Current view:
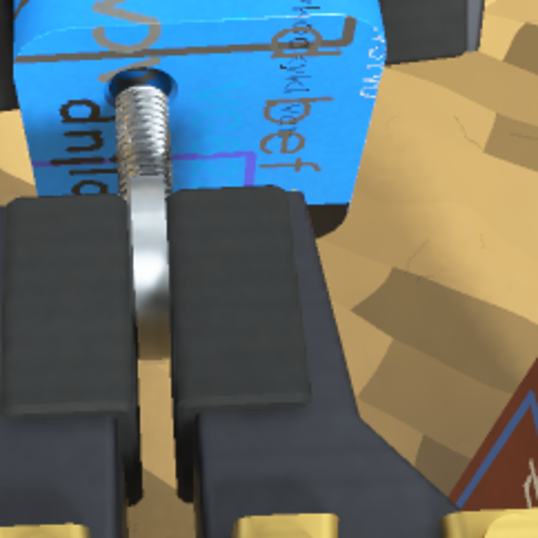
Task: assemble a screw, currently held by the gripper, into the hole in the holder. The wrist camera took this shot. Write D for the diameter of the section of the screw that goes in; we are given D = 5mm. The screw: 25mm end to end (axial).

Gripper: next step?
It's lined up and straight, so guide it straight in.
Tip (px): [141, 100]
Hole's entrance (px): [140, 91]
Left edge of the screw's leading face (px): [115, 101]
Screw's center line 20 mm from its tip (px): [150, 287]
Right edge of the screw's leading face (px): [167, 99]
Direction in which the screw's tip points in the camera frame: [-0.03, -0.87, 0.49]
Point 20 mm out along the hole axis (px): [149, 276]
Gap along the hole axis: 1.1 mm
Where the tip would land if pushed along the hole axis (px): [140, 91]
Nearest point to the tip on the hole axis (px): [141, 100]
